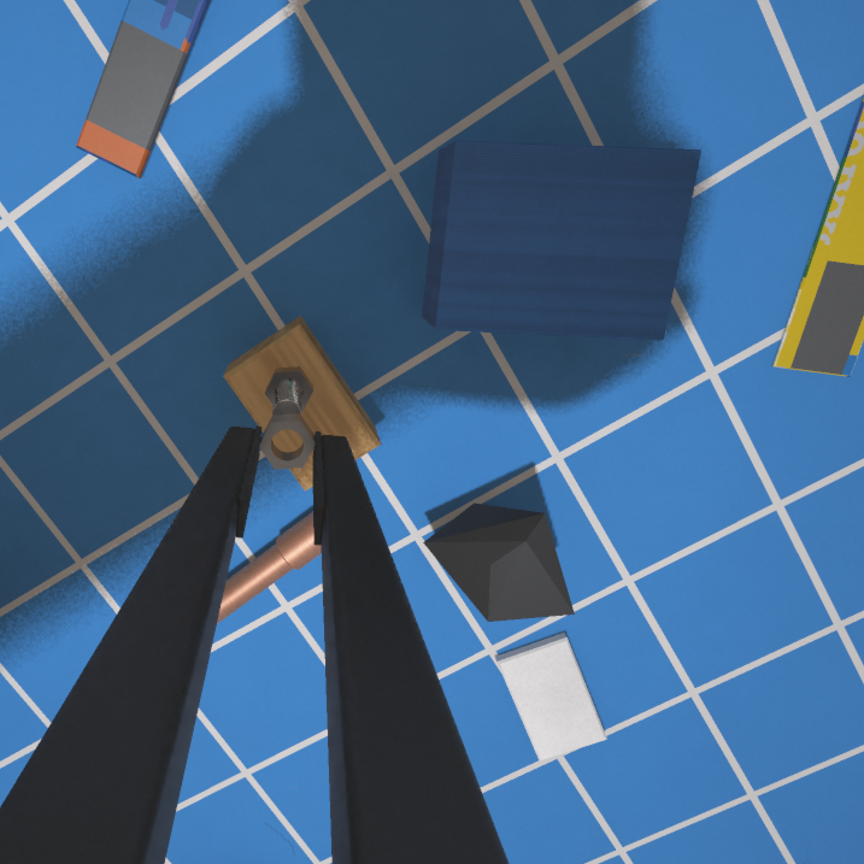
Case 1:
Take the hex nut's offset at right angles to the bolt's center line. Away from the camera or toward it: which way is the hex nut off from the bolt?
away

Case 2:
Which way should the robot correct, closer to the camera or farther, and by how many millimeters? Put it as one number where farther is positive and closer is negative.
-4.0 mm

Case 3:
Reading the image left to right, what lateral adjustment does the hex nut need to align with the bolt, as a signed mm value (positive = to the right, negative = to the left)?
-0.7 mm
